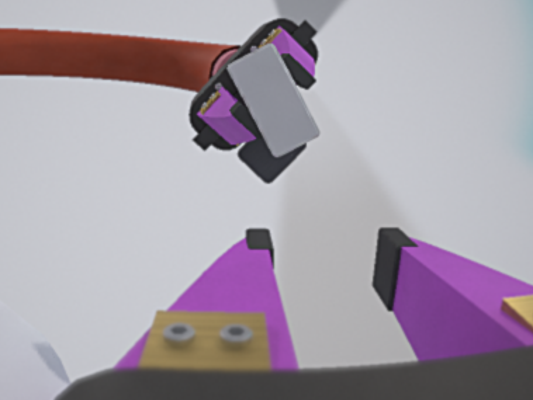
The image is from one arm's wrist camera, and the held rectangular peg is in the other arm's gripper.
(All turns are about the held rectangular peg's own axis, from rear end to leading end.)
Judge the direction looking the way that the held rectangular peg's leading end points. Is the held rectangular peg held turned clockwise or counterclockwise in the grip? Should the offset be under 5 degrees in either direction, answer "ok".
Counterclockwise
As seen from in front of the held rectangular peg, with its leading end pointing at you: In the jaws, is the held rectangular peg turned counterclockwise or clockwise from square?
Clockwise
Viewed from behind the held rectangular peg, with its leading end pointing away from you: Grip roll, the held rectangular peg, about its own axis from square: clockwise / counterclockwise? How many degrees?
19 degrees counterclockwise
